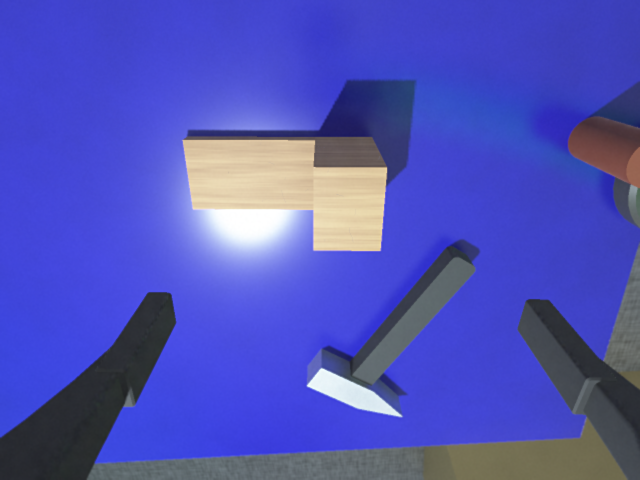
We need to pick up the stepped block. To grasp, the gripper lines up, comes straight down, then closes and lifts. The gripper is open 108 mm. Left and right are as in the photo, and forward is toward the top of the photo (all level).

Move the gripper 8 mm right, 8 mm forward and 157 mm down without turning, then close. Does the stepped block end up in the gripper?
Yes.
